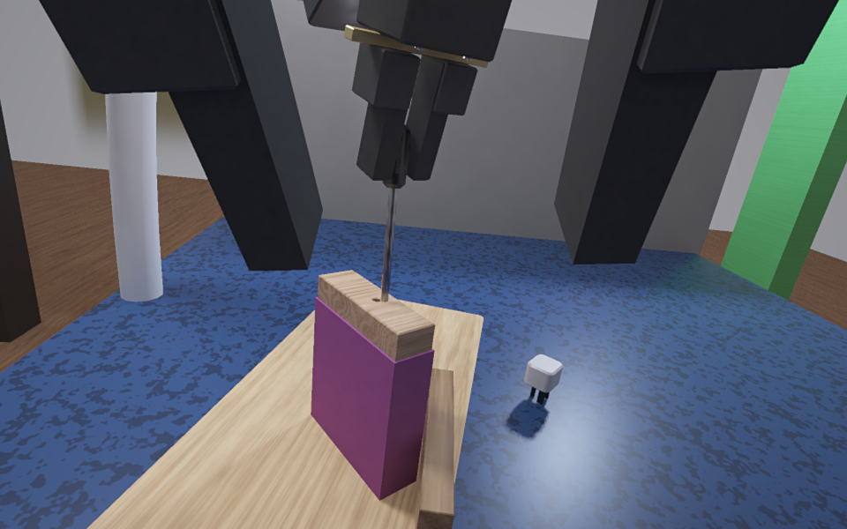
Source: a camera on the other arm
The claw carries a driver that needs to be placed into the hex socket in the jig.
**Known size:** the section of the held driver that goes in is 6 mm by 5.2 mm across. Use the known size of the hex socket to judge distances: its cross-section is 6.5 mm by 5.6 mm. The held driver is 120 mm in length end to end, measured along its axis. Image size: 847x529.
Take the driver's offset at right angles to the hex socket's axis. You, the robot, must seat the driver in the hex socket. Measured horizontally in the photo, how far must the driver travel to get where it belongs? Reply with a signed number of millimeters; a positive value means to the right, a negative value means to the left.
-6 mm
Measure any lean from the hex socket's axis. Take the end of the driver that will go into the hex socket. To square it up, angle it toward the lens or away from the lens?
Away from the lens
